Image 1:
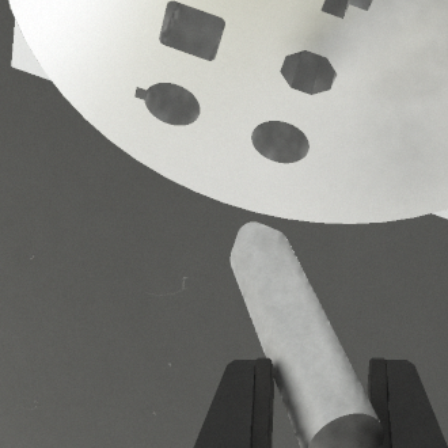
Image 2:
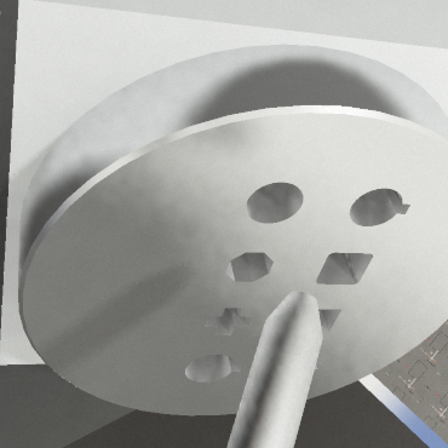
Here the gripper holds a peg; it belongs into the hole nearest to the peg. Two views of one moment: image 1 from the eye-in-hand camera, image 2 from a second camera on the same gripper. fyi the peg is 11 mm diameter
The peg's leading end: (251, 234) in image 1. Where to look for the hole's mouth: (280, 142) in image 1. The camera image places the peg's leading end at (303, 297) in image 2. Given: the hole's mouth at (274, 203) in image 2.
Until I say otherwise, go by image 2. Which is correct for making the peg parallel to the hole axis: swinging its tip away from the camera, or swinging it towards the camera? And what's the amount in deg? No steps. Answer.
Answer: away, 13°
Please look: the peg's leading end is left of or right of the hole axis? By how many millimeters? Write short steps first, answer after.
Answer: Tip at (303, 297), hole at (274, 203)
Gap along the axis ≈ 24.5 mm
Pushed straight in, it lands at (275, 204)
Its miss has a component of 0.1 px right
Scale that way ≈ 4.77 px/mm
Offset = 0.1 / 4.77 = 0.0 mm
So: 0.0 mm
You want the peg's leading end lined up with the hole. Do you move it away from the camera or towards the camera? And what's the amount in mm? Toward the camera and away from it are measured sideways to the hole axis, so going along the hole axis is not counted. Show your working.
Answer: Image 2: tip at (303, 297), hole at (274, 203)
Image 1: tip at (251, 234), hole at (280, 142)
Let g be the gap along the axis, d the offset away from image 2's camera, and s the offset to the right in image 2
s ≈ 0.0 mm
In image 2 it looks 18.4 mm out along the axis: 0.74 g + 0.67 d = 18.4
In image 1 it looks 17.7 mm out along the axis: 0.73 g - 0.62 d + 0.28 s = 17.7
Solving: g = 24.5 mm, d = 0.4 mm
So: towards, 0.4 mm
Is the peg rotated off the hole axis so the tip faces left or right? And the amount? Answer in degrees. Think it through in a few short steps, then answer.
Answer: Tip at (303, 297)
20 mm back along its center line: (273, 400)
If it were straight, that would be at (331, 391)
The difference has a component of 59.2 px left
At about 5.76 px/mm, that's 59.2 / 5.76 = 10.3 mm
Its rear end leans asin(10.3 / 20) = 31° that way, so its tip points right
So: right, 31°
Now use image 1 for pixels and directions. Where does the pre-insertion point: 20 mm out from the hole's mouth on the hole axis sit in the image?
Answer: (257, 216)
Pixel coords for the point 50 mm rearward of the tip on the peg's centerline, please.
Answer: (342, 439)
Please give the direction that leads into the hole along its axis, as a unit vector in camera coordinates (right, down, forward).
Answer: [0.18, -0.62, 0.77]
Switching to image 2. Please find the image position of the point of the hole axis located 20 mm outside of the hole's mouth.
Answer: (297, 277)
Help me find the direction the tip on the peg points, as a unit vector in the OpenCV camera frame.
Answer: [0.30, -0.86, 0.41]
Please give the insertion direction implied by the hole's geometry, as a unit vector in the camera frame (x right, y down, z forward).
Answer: [-0.18, -0.71, 0.68]
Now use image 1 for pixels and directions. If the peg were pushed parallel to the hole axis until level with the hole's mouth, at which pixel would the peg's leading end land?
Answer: (279, 141)
